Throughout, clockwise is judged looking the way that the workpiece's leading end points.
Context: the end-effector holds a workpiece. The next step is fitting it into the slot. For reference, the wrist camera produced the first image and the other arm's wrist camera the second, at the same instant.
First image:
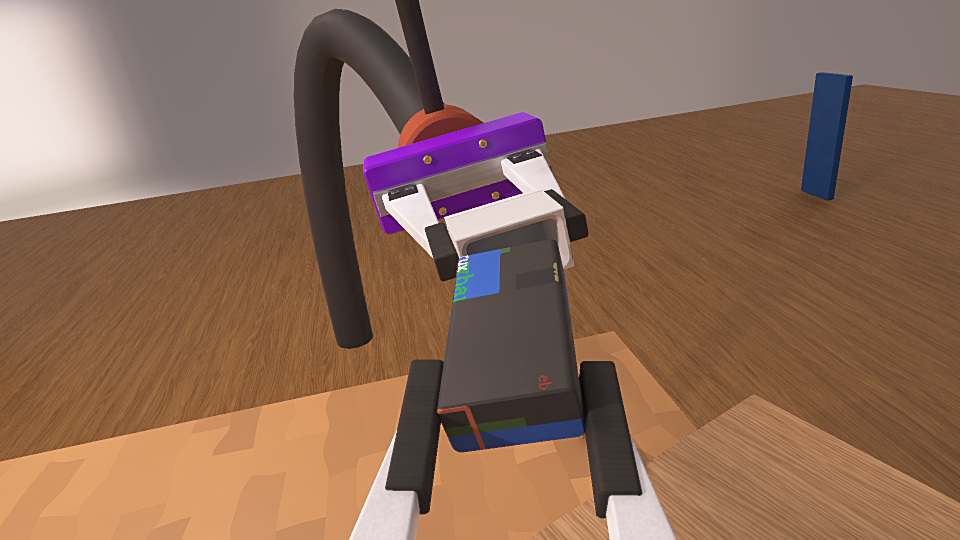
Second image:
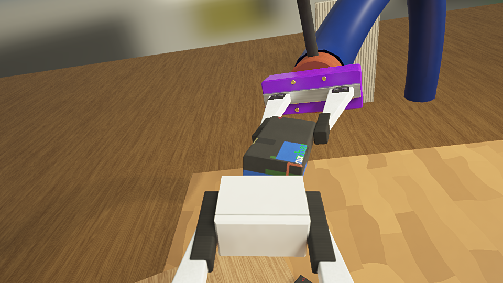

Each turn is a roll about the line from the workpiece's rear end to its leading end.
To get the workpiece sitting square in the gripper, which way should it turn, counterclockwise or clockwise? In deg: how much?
clockwise, 13°
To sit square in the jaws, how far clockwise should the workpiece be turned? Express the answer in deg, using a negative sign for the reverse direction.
13
